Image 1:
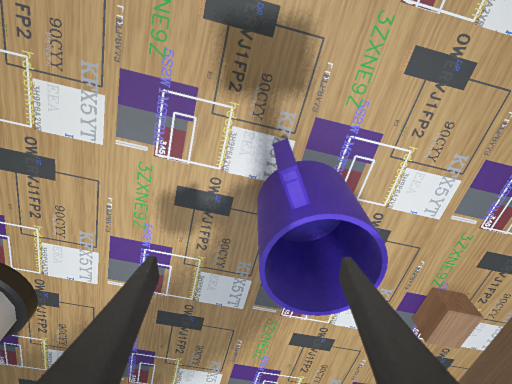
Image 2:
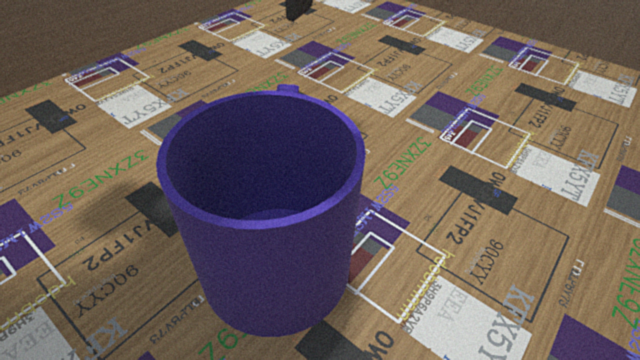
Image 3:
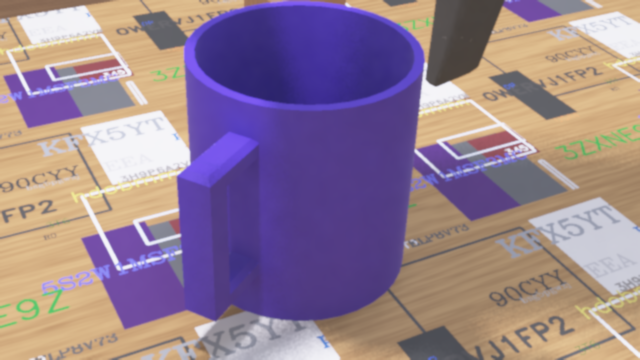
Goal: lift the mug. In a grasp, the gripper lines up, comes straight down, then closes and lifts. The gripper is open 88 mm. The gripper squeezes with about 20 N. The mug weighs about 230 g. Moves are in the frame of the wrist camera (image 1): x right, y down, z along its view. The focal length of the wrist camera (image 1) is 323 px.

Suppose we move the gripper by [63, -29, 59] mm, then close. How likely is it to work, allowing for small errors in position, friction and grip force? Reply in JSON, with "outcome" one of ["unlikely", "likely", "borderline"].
{"outcome": "unlikely"}

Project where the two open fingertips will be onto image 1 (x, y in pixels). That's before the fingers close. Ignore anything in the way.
[279, 202] and [411, 203]

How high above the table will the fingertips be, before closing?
63 mm

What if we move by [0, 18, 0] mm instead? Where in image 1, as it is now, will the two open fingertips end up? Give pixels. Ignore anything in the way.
[158, 304] and [340, 305]

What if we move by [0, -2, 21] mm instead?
[170, 254] and [330, 254]

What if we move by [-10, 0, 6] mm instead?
[141, 264] and [317, 264]

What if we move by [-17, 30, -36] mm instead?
[82, 372] and [319, 371]

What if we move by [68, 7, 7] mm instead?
[298, 277] and [471, 278]

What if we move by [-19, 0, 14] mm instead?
[129, 260] and [296, 261]
